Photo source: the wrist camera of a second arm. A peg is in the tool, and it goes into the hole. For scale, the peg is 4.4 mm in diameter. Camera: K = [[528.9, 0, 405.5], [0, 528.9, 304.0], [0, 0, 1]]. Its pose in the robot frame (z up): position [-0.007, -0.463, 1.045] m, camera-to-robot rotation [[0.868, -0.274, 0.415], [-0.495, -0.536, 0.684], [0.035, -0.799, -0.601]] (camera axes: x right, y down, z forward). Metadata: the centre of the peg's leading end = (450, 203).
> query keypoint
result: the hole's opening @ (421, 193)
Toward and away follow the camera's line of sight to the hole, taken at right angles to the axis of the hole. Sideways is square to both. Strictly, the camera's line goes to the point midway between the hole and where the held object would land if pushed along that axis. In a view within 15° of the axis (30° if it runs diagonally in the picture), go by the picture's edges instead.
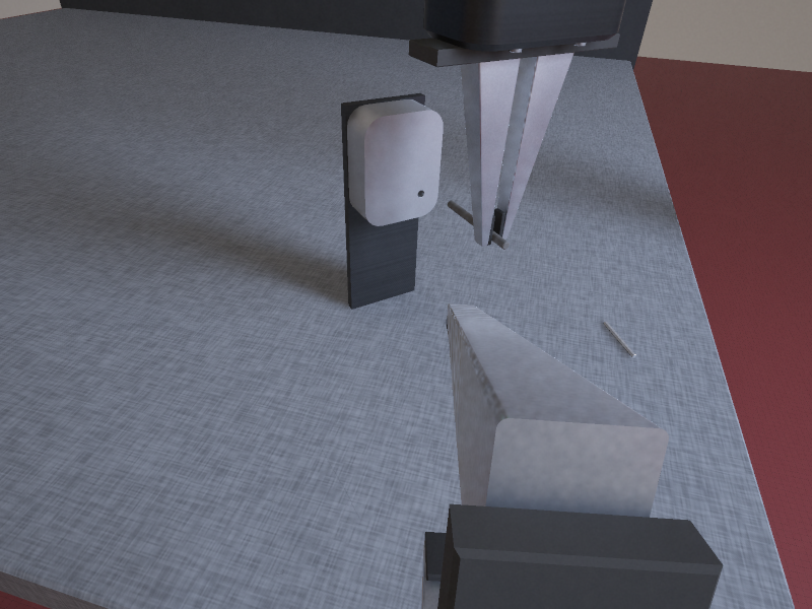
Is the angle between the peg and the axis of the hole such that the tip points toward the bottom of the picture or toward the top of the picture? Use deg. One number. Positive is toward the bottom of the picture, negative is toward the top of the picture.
-0.6
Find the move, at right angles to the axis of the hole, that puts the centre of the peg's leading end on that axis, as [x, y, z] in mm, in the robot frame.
[-2.4, 0.0, -5.5]
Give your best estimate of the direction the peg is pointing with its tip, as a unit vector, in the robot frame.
[0.01, 1.00, 0.00]
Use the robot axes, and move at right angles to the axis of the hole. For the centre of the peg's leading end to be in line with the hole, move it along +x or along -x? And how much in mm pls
-x, 2 mm
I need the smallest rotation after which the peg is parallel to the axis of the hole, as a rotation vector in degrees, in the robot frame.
[0, 0, 1]
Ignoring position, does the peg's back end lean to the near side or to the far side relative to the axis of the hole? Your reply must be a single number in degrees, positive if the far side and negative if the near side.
-0.6
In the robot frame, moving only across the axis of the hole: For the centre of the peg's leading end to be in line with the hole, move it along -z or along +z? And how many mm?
-z, 5 mm
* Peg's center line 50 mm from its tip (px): (503, 243)
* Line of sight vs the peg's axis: 42.6 degrees
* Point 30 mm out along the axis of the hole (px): (447, 214)
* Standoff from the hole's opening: 28 mm
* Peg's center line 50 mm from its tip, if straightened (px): (504, 243)
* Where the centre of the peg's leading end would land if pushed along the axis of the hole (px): (424, 184)
